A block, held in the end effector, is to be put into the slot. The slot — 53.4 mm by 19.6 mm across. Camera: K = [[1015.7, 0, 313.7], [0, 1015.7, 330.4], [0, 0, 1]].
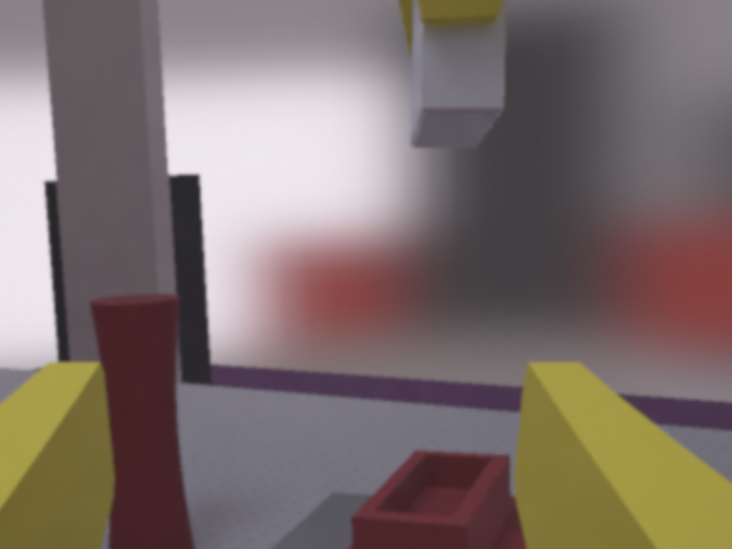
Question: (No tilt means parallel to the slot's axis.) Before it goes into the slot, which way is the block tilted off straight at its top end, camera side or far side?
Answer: Far side
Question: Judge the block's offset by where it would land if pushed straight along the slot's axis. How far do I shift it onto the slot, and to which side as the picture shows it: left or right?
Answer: 5.8 mm to the left
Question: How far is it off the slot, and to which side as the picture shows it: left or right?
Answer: 5.8 mm to the right
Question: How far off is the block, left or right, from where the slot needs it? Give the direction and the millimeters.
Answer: 5.8 mm right
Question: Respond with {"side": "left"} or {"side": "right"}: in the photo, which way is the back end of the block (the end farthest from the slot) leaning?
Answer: {"side": "right"}
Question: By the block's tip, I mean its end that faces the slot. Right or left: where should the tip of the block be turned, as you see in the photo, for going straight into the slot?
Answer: right
